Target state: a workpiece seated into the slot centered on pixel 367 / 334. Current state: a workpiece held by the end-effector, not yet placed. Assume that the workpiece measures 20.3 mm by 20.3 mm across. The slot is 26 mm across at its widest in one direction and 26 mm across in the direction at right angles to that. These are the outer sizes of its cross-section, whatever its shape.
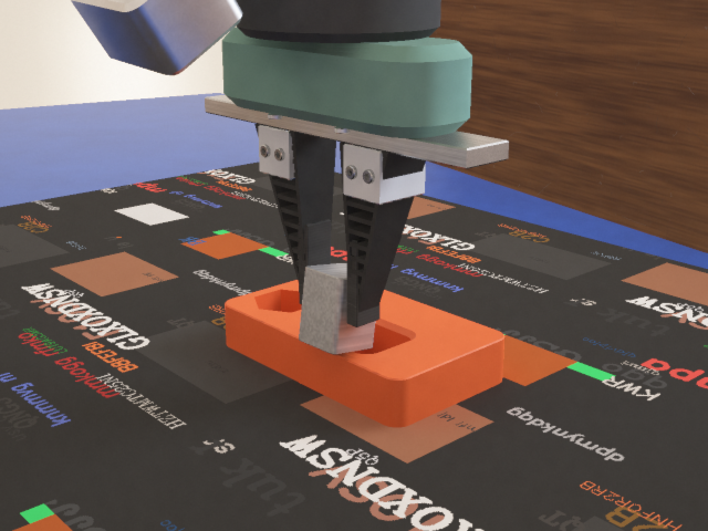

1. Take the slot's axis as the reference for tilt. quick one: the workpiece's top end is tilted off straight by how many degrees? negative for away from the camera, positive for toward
-7°
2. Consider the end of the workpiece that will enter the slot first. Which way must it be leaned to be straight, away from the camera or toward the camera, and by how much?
Away from the camera, 7°
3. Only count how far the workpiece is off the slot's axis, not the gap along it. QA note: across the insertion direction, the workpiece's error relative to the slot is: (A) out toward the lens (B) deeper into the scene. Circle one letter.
A
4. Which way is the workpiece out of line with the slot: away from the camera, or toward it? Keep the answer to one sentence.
It is out of line toward the camera.
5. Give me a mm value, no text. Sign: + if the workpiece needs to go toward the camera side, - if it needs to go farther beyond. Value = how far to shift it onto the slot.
-13
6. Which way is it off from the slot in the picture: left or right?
Left
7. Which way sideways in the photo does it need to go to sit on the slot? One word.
right
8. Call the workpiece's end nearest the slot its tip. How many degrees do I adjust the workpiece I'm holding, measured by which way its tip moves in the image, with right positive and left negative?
6°
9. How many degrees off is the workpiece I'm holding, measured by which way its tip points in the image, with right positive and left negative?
-6°
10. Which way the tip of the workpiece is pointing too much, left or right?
It points too much to the left.
